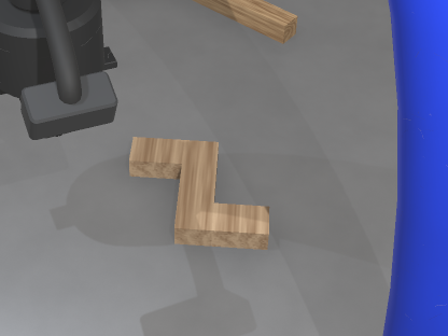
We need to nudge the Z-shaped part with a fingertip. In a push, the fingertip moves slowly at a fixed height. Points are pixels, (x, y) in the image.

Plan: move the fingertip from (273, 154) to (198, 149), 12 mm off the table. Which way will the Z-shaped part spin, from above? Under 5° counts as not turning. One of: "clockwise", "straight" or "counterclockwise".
counterclockwise

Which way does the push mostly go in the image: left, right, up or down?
left
